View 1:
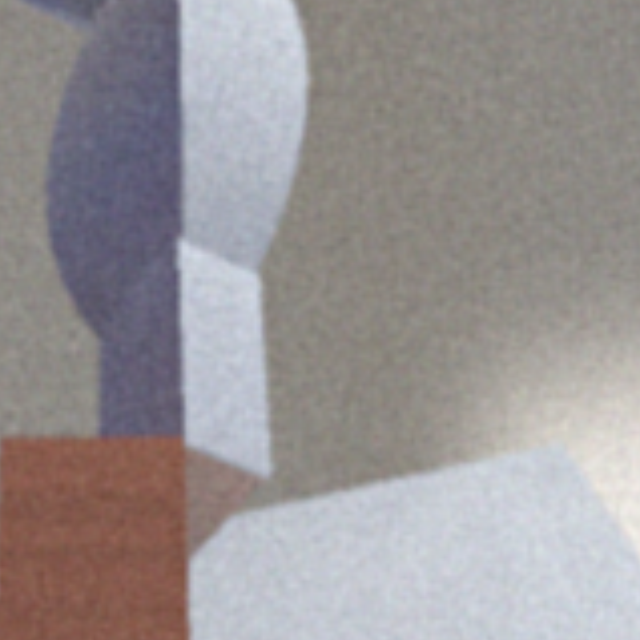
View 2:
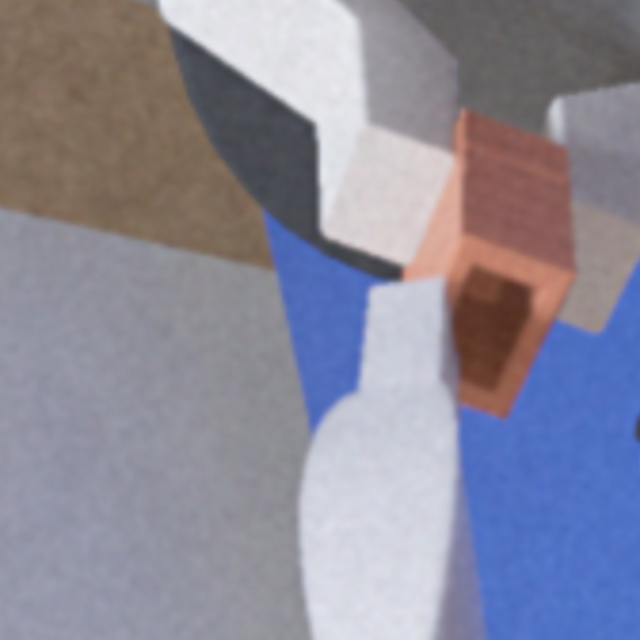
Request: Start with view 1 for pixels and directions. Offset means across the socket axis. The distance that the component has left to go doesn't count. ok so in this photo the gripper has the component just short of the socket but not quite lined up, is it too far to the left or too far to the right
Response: too far to the right
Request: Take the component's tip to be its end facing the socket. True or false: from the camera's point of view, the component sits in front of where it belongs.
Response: False
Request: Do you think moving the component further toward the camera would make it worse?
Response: No
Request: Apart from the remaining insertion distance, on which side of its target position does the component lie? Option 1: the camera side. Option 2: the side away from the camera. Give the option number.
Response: 2
